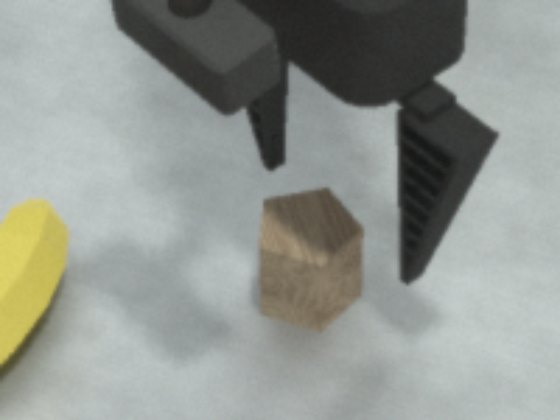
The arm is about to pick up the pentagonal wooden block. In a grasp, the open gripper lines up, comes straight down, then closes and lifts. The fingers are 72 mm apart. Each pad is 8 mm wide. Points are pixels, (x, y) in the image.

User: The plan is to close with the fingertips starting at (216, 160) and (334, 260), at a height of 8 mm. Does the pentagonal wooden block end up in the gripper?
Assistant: No.
